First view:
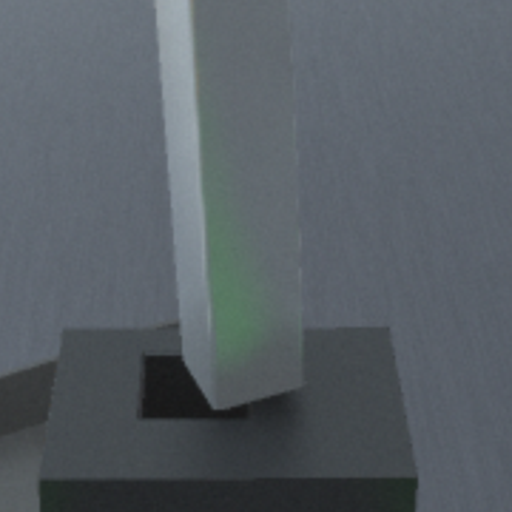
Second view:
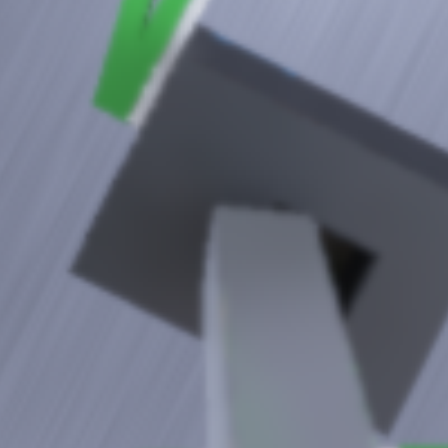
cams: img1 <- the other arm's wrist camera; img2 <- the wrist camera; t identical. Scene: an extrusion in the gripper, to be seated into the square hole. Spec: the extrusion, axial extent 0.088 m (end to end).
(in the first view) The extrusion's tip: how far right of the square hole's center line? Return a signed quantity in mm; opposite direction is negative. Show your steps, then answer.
Leading end at (243, 370), square hole at (195, 383)
Gap along the axis ≈ 1.5 mm
Pushed straight in, it lands at (243, 382)
Its miss has a component of 47.2 px right
Scale that way ≈ 9.69 px/mm
Offset = 47.2 / 9.69 = 4.9 mm
Answer: 4.9
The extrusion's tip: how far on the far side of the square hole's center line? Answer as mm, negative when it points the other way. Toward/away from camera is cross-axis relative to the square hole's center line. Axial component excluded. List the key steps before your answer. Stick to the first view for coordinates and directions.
Leading end at (243, 370), square hole at (195, 383)
Gap along the axis ≈ 1.5 mm
Pushed straight in, it lands at (243, 382)
Its miss has a component of 0.5 px farther from the camera
Scale that way ≈ 5.94 px/mm
Offset = 0.5 / 5.94 = 0.1 mm
Answer: 0.1
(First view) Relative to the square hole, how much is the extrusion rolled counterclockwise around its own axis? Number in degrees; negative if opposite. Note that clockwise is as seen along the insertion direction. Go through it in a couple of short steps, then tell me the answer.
Across its leading end, its midline runs from (197, 383) to (287, 358)
Matched to the square hole, that would run from (194, 373) to (291, 368)
So it's rolled about 21° counterclockwise
Answer: 21
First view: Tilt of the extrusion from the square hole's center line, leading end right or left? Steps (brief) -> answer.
Leading end at (243, 370)
30 mm back along its center line: (227, 108)
If it were straight, that would be at (245, 108)
The difference has a component of 17.0 px left
At about 10.59 px/mm, that's 17.0 / 10.59 = 1.6 mm
Its tail end leans asin(1.6 / 30) = 3° that way, so its leading end points right
Answer: right
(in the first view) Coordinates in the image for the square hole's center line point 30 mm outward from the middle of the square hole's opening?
(193, 122)
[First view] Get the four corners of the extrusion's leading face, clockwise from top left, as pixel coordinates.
(181, 357), (269, 333), (307, 385), (215, 411)
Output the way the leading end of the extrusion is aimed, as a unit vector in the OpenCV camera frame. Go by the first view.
[0.05, 0.91, 0.40]
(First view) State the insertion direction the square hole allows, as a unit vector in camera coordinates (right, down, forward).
[0.00, 0.91, 0.41]
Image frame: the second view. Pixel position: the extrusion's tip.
(258, 261)
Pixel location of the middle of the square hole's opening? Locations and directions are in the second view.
(302, 280)
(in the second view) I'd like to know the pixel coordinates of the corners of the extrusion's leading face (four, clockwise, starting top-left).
(213, 205), (313, 215), (302, 316), (201, 306)
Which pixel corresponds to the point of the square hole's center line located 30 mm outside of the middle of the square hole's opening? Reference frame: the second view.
(304, 352)
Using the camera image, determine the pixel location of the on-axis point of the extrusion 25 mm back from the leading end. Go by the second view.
(267, 324)
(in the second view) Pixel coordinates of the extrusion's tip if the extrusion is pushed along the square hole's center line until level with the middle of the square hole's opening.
(258, 258)
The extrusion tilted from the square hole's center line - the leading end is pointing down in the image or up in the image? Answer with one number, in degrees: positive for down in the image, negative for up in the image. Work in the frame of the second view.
-1
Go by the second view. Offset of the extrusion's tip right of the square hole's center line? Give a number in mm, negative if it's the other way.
-4.4
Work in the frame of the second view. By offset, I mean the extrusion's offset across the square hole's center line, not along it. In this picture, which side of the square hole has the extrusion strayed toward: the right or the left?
It has strayed toward the left.
